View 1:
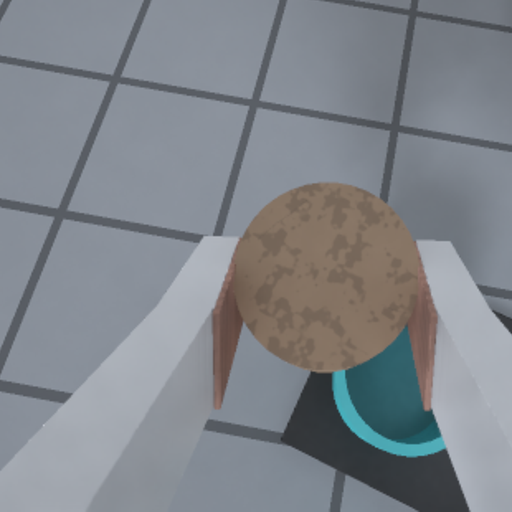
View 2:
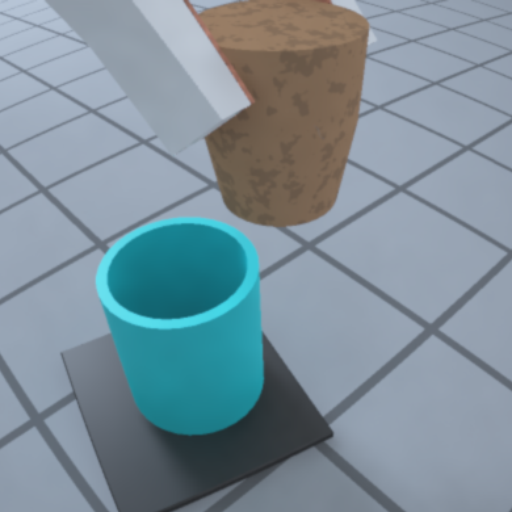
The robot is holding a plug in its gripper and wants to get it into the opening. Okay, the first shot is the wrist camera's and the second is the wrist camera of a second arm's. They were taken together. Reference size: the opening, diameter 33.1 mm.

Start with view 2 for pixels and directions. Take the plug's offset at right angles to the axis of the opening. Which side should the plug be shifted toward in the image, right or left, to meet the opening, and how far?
Left, 25 mm
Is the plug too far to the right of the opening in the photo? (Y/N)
Y
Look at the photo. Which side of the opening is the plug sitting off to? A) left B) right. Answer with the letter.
B
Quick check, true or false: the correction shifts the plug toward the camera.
True
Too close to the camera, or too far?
Too far.
